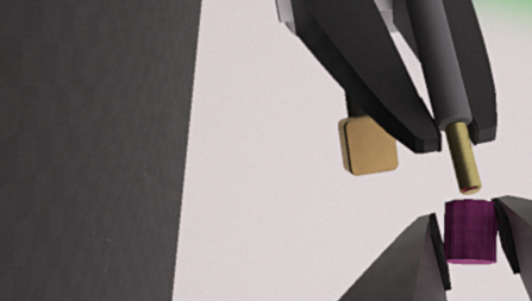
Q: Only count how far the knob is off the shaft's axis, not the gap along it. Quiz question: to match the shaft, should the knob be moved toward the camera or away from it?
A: Away from it
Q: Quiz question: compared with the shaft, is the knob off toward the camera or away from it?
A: Toward it
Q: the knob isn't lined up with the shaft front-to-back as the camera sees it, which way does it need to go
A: back, away from the camera
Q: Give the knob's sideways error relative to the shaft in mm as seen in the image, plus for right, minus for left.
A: -1.1 mm
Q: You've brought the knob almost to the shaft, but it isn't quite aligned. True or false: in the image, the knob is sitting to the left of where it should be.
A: True
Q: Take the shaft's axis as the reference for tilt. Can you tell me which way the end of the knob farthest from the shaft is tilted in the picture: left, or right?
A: Left
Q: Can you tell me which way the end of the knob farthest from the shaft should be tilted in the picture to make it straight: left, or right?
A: Right
